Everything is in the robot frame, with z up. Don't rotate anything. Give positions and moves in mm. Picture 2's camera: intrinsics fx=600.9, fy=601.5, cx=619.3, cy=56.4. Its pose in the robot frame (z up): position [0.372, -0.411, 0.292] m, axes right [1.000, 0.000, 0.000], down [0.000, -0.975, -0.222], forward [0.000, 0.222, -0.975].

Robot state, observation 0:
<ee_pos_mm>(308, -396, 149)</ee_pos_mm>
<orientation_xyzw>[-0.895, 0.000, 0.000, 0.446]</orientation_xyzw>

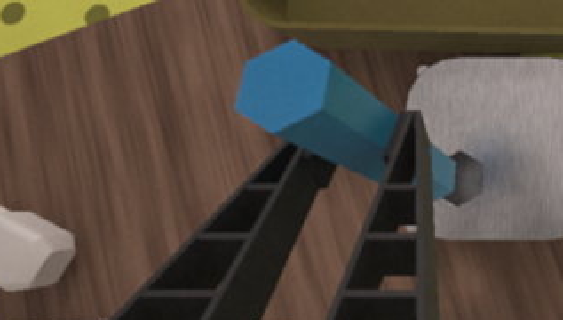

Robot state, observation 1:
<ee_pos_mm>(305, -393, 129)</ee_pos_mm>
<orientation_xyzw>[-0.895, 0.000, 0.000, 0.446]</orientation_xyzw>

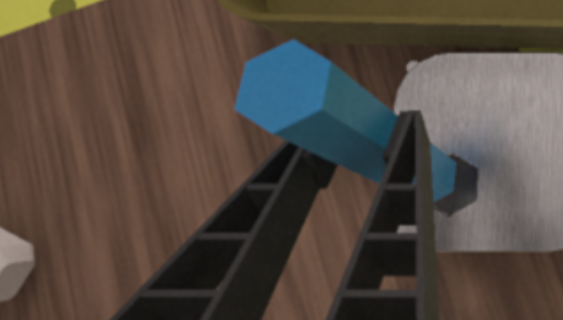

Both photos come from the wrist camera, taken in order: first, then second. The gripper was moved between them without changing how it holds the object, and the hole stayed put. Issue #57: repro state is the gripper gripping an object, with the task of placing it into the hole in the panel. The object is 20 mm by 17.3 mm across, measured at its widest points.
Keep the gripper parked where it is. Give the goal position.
(305, -393, 129)
